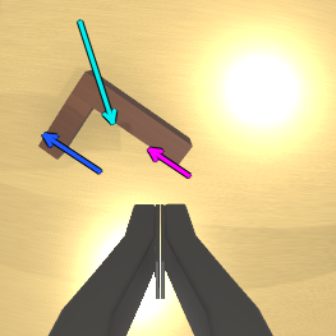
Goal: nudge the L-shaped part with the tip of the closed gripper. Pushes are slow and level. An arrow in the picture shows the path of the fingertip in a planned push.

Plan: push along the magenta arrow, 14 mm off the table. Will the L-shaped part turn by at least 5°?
No.
